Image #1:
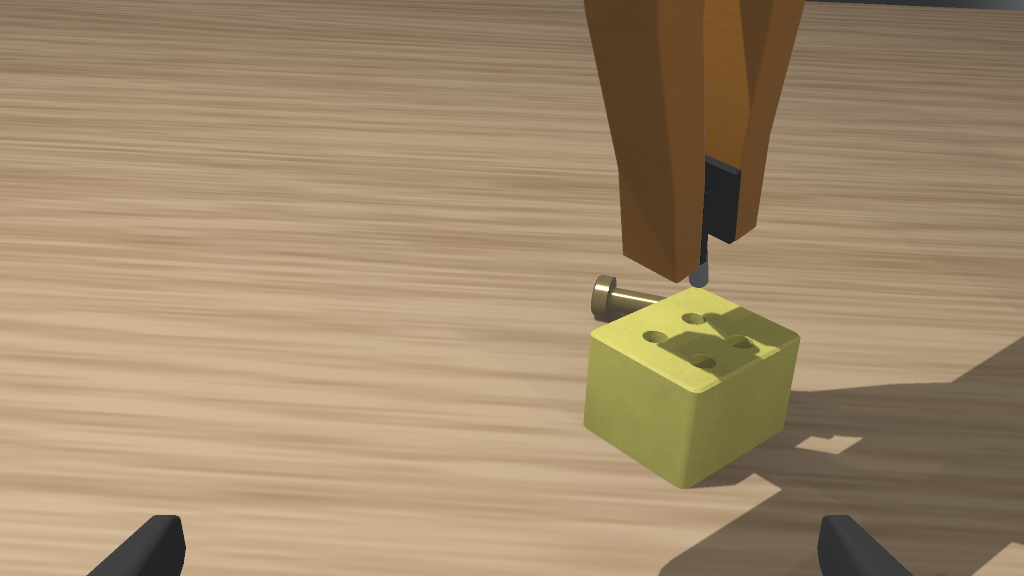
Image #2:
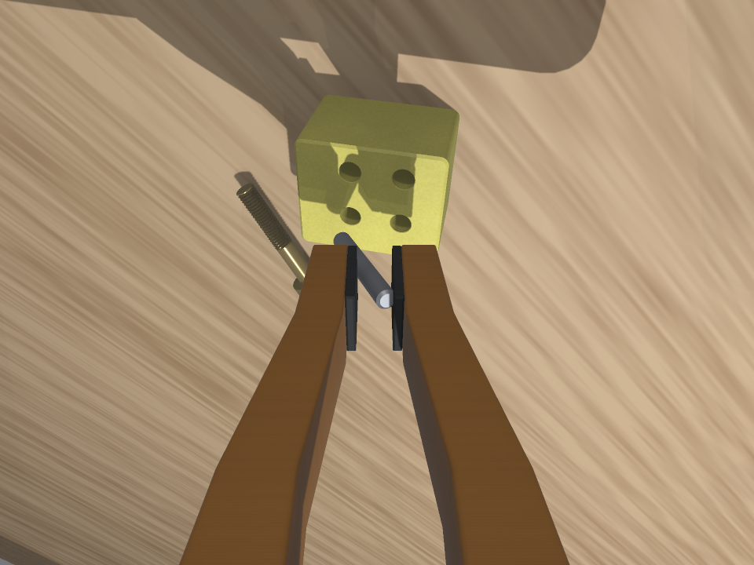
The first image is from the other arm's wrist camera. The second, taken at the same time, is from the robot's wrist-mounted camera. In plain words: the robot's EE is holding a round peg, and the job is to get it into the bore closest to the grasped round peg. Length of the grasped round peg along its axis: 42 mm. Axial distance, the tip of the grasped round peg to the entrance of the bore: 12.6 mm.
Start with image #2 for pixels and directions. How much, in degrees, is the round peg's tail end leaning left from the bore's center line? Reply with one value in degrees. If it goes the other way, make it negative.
-23.7
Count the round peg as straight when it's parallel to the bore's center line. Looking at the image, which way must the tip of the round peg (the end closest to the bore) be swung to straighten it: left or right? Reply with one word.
right
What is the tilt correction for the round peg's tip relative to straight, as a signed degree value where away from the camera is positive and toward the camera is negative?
-26.2°
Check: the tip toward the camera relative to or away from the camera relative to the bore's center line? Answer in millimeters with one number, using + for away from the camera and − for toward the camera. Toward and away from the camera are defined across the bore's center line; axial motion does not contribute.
-0.1
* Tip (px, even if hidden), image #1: (698, 280)
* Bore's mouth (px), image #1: (694, 318)
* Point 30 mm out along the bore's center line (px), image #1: (706, 226)
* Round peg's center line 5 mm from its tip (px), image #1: (698, 272)
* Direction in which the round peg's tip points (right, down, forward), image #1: [0.19, 0.49, 0.85]
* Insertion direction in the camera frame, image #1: [-0.03, 0.89, 0.46]
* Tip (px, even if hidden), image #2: (341, 239)
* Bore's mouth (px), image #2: (350, 216)
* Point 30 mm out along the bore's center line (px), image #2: (326, 274)
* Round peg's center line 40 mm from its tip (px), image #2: (384, 296)
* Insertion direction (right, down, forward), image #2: [0.21, -0.66, 0.72]
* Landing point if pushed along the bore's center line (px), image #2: (350, 216)
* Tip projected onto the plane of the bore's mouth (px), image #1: (693, 318)
